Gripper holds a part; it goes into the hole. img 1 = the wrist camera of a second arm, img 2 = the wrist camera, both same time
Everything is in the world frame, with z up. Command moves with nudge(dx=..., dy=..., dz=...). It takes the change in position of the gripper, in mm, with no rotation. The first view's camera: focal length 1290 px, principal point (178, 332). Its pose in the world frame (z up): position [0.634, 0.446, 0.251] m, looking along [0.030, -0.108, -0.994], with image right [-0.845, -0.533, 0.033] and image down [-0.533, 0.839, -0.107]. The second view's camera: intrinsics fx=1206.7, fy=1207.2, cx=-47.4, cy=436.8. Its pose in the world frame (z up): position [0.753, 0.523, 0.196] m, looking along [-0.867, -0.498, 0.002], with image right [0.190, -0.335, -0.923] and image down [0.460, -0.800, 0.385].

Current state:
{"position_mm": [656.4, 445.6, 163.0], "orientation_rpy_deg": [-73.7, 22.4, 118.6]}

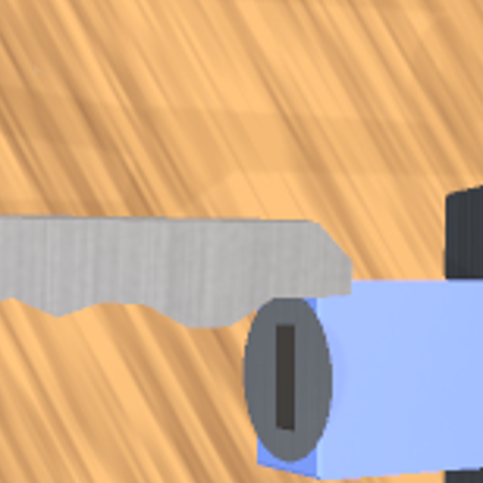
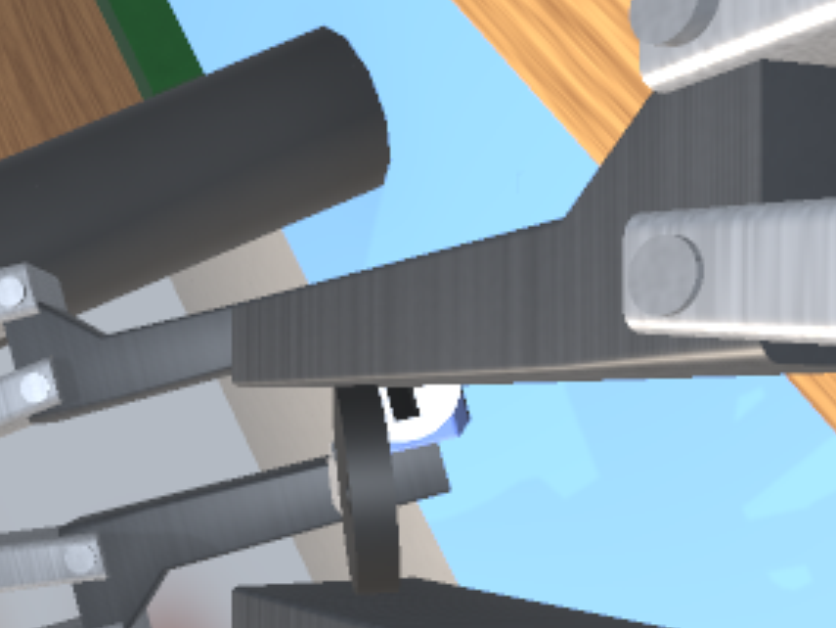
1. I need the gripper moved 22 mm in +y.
nudge(dx=0.0, dy=22.0, dz=0.0)

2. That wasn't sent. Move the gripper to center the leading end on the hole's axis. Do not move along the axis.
nudge(dx=-0.5, dy=8.2, dz=-9.8)

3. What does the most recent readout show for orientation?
[-73.7, 22.4, 118.6]
